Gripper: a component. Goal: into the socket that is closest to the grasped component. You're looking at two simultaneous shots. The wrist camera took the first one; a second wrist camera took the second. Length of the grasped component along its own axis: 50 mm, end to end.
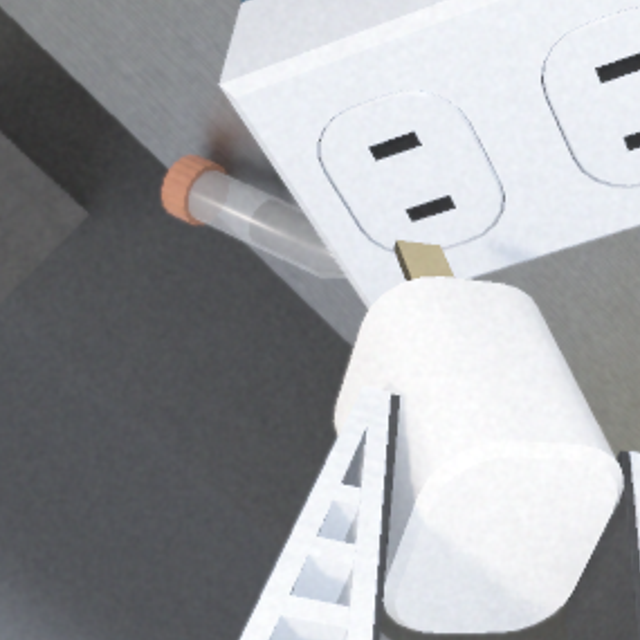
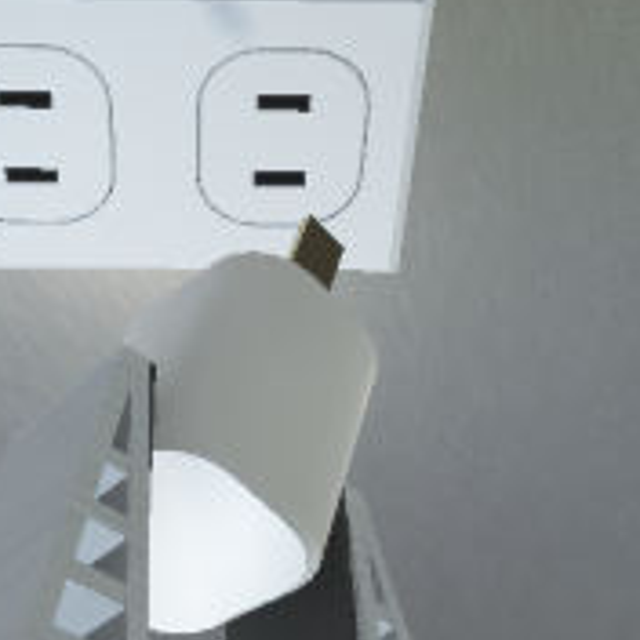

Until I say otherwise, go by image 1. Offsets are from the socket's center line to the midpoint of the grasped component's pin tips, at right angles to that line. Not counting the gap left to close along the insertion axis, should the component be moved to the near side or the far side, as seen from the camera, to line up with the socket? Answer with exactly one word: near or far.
far
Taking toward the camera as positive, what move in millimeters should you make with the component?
-0.7 mm
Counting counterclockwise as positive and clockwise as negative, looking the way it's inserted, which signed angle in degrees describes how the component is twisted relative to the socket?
-42°
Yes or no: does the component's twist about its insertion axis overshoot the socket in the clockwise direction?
Yes
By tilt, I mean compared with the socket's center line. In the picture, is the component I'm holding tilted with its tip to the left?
Yes
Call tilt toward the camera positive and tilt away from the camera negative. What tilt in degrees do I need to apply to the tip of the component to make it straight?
+7°
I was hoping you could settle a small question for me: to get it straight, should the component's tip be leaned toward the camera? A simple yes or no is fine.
Yes
